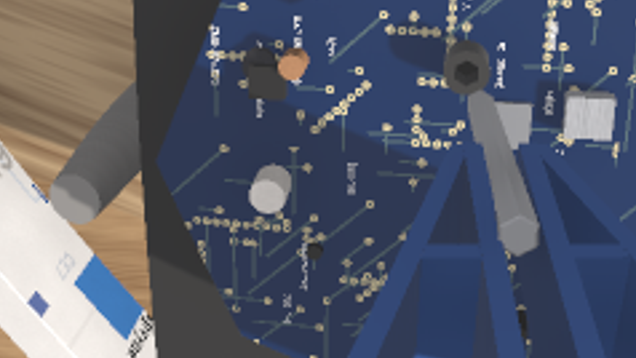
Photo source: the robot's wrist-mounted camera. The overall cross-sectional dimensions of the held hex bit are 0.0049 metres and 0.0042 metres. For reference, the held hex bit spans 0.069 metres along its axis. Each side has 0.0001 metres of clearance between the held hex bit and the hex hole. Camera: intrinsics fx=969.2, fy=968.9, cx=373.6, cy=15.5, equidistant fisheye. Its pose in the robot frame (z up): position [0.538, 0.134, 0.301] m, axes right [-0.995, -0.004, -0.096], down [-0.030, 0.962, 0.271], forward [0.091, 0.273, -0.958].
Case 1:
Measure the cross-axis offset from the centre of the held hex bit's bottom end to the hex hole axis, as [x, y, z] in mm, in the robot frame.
[2.4, 0.0, 0.0]
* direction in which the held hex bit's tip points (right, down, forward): [0.05, -0.12, 0.99]

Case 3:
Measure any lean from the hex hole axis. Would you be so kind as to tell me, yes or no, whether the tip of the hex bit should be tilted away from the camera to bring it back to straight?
No

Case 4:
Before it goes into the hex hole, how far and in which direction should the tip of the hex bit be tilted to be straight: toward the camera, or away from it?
9° toward the camera
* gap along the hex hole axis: 0.015 m
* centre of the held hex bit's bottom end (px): (479, 102)

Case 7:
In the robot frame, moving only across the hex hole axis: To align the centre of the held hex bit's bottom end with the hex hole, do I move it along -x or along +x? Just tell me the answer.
+x

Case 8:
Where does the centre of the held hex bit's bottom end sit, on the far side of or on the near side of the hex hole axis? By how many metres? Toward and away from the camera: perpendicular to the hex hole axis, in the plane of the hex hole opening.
0.000 m

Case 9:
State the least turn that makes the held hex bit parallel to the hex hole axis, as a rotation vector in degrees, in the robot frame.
[-9, 3, 0]
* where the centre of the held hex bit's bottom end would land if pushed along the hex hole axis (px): (479, 74)

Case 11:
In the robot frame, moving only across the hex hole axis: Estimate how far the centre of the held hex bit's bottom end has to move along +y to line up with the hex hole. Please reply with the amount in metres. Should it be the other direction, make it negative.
0.000
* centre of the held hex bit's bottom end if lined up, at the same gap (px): (466, 102)

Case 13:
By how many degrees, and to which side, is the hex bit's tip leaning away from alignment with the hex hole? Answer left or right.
3 degrees, left

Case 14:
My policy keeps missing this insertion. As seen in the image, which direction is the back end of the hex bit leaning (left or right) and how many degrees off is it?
Right, 3 degrees
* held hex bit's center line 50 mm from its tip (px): (504, 186)
